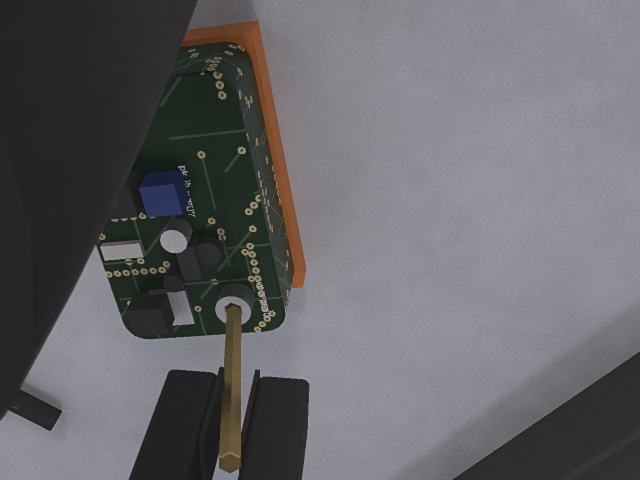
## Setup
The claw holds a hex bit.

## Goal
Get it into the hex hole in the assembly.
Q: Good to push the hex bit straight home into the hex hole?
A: No. Swing the hex bit's back end 5° to the left and 19° further from the camera, pivoting on its tip. Roll it 11° anticlockwise, as seen from its back end. Move the hex bit 2.5 mm further from the camera. Then guide it straight in.
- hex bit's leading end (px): (234, 312)
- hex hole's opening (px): (233, 311)
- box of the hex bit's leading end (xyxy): [226, 305, 241, 320]
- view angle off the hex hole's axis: 38°
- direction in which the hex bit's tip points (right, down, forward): [-0.09, -0.26, 0.96]
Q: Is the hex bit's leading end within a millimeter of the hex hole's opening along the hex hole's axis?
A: no
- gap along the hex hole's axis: 3.6 mm
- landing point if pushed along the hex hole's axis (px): (237, 303)
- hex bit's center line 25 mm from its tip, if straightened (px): (210, 390)
